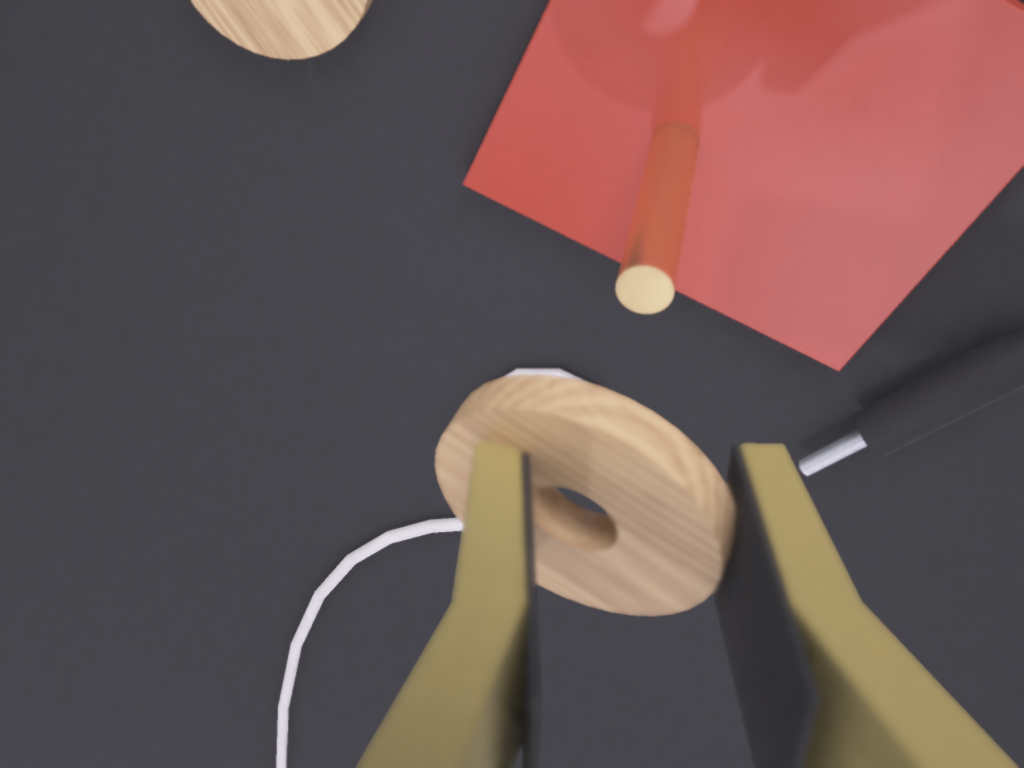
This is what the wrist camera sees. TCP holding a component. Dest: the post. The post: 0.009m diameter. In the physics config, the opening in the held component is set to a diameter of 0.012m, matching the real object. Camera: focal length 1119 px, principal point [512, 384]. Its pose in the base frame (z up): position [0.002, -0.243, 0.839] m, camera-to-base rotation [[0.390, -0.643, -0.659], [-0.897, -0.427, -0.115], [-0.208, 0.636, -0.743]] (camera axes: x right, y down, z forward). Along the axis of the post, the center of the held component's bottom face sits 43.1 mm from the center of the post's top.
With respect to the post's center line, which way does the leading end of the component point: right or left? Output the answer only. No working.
Right
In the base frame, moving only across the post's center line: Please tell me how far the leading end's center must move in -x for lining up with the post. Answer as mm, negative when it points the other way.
-0.1
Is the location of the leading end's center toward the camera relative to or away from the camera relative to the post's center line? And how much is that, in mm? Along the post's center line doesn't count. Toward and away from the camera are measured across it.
Toward, 0.4 mm
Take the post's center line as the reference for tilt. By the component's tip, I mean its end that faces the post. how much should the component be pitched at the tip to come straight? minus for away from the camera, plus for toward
-9°
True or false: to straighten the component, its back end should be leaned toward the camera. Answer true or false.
true
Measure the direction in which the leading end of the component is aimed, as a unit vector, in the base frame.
[0.22, -0.16, -0.96]
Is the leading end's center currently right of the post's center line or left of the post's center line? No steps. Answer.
Left
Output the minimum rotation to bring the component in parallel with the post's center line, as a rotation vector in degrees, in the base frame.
[9, 13, 0]
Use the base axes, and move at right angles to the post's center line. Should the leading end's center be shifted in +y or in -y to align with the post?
-y
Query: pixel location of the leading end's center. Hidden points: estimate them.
[591, 483]
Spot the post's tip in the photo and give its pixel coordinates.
[644, 290]
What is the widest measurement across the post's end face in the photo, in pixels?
58 px
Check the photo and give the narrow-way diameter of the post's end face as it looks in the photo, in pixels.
47 px
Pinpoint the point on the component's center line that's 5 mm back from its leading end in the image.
[575, 513]
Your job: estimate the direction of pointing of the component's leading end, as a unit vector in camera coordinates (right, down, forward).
[0.42, -0.69, 0.59]
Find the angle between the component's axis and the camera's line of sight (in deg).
56°
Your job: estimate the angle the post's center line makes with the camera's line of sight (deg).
36°
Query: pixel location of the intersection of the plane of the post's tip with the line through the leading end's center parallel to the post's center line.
[634, 285]
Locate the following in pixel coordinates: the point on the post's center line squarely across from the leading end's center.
[603, 488]
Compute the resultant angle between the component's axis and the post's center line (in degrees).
15°
